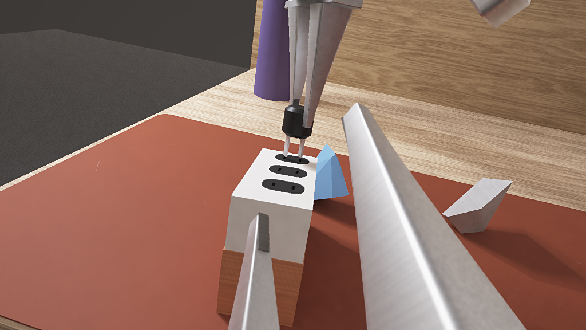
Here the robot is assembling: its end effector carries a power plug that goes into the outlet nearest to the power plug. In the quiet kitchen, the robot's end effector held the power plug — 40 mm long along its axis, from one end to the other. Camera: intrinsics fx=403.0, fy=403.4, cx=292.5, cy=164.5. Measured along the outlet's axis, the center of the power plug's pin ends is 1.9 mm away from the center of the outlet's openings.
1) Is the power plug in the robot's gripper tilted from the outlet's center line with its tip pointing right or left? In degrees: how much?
0°
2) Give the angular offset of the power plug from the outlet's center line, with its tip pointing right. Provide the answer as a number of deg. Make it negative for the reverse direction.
0
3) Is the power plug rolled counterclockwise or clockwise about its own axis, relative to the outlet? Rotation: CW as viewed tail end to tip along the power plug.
counterclockwise
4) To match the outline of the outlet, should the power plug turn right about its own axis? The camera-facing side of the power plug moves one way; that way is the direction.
no
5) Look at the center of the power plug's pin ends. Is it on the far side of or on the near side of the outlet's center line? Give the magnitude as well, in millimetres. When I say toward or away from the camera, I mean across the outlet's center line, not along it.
Hard to tell from this view: somewhere between 2.0 mm to the near side and 11.0 mm to the far side. A closer look or another angle would help.
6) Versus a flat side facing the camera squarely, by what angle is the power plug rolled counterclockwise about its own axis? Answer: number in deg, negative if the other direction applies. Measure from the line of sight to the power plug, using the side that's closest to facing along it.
+21
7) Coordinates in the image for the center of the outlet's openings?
(292, 159)
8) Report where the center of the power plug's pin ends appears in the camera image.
(292, 156)
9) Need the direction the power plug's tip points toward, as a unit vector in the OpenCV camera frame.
[-0.16, 0.94, 0.29]
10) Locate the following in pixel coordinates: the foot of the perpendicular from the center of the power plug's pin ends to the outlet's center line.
(292, 156)
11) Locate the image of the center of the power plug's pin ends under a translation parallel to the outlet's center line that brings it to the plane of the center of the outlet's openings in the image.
(292, 158)
